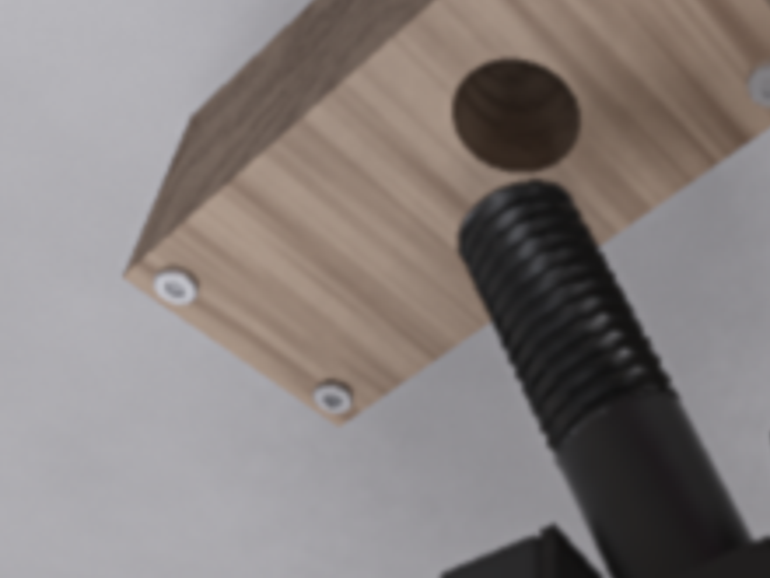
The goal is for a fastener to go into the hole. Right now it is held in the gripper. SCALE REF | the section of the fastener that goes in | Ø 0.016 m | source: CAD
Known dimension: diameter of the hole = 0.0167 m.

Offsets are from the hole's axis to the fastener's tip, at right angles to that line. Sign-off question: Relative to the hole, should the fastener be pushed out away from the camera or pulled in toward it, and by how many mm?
In toward the camera, 3 mm
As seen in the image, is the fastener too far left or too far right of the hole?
Too far right
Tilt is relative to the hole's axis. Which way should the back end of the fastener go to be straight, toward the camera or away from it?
Toward the camera, by 9.7°.
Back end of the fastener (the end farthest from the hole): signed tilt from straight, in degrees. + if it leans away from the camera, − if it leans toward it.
9.7°
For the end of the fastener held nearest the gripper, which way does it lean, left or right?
right
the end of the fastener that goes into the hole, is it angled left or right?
left
